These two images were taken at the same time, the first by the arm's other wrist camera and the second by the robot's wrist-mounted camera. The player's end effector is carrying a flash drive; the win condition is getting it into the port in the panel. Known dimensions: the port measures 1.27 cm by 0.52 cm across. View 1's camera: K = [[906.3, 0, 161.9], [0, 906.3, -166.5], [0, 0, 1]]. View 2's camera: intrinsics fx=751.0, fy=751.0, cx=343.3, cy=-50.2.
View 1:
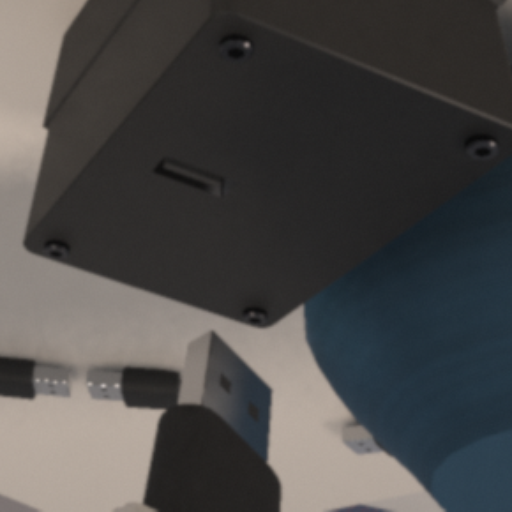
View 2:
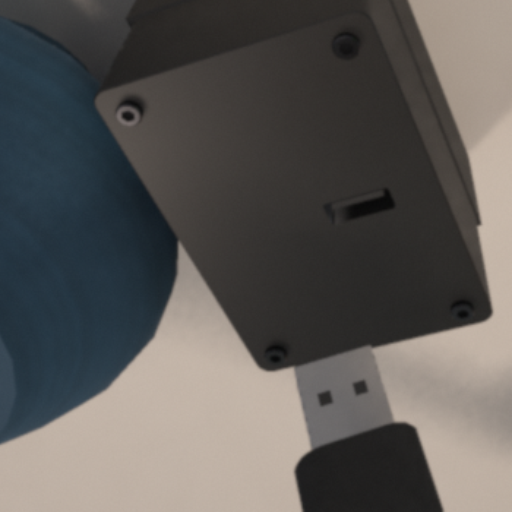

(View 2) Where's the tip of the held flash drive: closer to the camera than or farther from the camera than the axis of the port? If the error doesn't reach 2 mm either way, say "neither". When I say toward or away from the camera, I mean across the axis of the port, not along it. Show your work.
View 2: tip at (332, 361), port at (359, 206)
View 1: tip at (230, 365), port at (194, 177)
Let g be the gap along the axis, d the offset away from view 2's camera, and s the offset to the right in view 2
s ≈ -3.8 mm
In view 2 it looks 22.5 mm out along the axis: 0.69 g + 0.72 d + 0.01 s = 22.5
In view 1 it looks 22.5 mm out along the axis: 0.85 g - 0.36 d - 0.38 s = 22.5
Solving: g = 27.1 mm, d = 5.4 mm
=> Farther

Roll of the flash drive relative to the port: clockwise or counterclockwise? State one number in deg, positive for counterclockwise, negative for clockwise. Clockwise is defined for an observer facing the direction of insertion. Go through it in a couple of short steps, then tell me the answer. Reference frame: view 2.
Across its tip, its midline runs from (294, 373) to (370, 350)
Matched to the port, that would run from (297, 378) to (368, 344)
So it's rolled about 18° clockwise
=> -18

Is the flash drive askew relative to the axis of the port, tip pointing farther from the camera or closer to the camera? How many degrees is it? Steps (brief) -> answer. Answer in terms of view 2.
If it were straight, the flash drive would be seen about 54° from end-on
It's seen about 65° from end-on
Its tail end leans 65 - 54 = 11° farther from the camera, so its tip points closer to the camera
=> Closer, 11°

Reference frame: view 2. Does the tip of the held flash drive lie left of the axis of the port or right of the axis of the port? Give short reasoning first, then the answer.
Tip at (332, 361), port at (359, 206)
Gap along the axis ≈ 26.9 mm
Pushed straight in, it lands at (338, 227)
Its miss has a component of 20.7 px left
Scale that way ≈ 5.46 px/mm
Offset = 20.7 / 5.46 = 3.8 mm
=> Left

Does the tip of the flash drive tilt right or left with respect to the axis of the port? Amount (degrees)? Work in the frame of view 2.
Left, 17°

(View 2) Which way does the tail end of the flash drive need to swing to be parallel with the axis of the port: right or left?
Left

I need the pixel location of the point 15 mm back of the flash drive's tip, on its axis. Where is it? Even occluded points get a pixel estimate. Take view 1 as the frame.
(217, 477)

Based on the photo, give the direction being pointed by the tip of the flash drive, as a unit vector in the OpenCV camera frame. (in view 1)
[0.17, -0.31, 0.94]

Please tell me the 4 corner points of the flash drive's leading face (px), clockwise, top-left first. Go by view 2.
(293, 366), (370, 343), (370, 358), (295, 380)

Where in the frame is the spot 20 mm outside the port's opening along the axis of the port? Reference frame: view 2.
(358, 299)

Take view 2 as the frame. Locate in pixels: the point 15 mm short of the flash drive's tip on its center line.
(361, 470)

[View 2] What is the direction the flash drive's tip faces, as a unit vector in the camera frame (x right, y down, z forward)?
[-0.27, -0.55, 0.79]

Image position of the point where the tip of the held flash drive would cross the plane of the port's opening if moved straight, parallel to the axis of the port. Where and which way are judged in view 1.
(236, 178)

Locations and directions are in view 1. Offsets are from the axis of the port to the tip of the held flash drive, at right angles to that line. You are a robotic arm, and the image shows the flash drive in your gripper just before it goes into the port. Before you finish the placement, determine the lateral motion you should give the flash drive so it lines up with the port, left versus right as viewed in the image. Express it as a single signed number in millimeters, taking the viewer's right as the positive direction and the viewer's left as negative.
-6.5 mm

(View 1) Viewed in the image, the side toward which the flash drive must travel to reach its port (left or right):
Left
